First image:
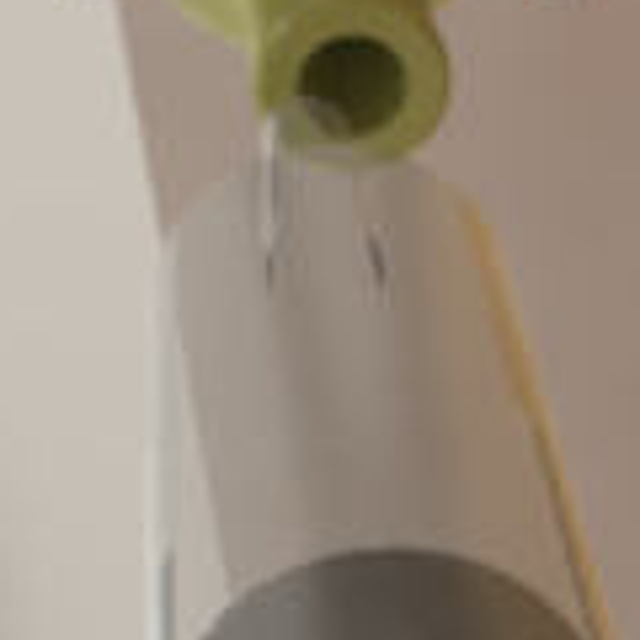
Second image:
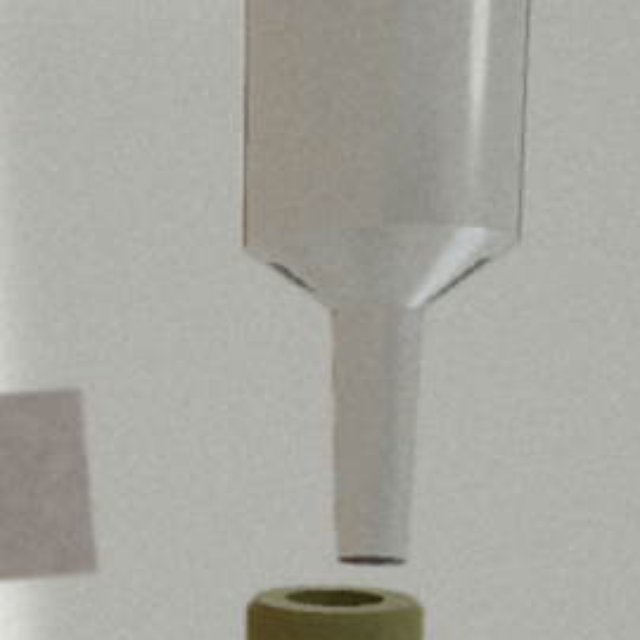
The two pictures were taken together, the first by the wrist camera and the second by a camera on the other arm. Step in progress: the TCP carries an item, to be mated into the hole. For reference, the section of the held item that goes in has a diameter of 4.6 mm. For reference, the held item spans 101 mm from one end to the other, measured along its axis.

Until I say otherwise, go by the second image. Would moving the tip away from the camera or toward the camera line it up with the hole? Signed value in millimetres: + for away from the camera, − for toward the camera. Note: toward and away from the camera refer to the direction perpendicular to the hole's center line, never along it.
-2

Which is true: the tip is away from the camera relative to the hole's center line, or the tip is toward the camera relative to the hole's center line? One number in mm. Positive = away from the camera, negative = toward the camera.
+2

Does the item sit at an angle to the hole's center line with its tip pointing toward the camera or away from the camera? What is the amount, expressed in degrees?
0 degrees

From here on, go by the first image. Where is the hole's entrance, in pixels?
x=352, y=86

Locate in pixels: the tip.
x=306, y=135

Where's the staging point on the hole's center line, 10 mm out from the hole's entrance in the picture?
x=371, y=185

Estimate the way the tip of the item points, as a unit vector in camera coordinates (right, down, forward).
[0.04, -0.29, 0.96]

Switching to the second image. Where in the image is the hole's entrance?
x=334, y=597

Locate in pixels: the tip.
x=371, y=560

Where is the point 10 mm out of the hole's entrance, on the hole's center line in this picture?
x=338, y=395

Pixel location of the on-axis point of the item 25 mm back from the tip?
x=383, y=47

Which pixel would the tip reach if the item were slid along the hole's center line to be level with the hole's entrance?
x=370, y=592

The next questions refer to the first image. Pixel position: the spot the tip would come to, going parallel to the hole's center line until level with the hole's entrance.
x=303, y=120

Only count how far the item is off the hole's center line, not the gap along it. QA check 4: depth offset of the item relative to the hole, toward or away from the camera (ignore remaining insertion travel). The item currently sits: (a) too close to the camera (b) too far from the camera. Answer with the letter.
b
